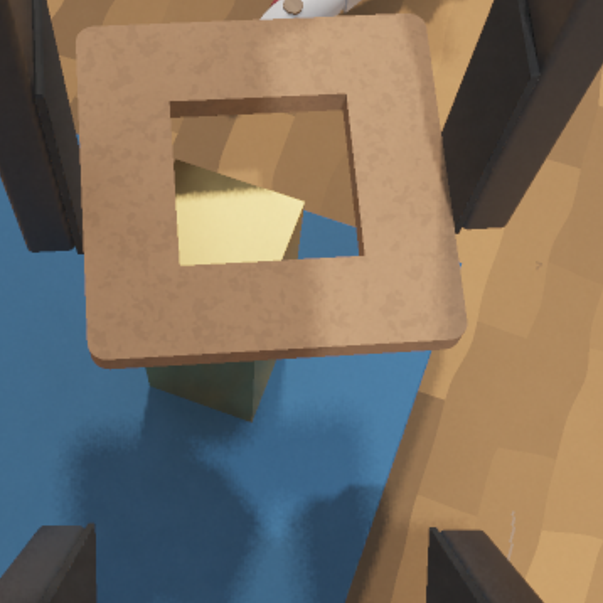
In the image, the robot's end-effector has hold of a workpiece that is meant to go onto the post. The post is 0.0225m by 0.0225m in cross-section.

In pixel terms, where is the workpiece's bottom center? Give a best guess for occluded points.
(263, 191)
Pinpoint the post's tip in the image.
(215, 238)
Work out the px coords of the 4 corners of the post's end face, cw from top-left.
(175, 158), (304, 202), (256, 321), (123, 275)
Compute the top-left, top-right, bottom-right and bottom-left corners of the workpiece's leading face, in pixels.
(78, 45), (418, 30), (462, 349), (91, 371)
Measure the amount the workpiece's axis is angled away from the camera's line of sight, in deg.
29°
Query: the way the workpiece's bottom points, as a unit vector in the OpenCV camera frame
[-0.04, 0.26, 0.97]
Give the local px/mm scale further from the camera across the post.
5.6
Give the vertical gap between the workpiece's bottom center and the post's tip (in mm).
6.9 mm
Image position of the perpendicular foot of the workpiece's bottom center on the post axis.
(214, 216)
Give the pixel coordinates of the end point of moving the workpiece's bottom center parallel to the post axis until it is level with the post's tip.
(262, 214)
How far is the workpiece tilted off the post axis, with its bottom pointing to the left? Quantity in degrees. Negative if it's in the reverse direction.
2
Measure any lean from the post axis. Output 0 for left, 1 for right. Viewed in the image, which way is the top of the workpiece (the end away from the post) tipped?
1
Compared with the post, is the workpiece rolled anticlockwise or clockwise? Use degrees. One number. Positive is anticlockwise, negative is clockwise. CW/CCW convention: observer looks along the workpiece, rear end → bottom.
25
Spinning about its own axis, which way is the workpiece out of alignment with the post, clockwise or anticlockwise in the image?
It's out anticlockwise.
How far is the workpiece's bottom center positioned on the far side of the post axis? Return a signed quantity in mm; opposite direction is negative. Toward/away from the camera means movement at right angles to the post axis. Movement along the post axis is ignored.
4.4
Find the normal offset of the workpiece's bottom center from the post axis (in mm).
8.8 mm
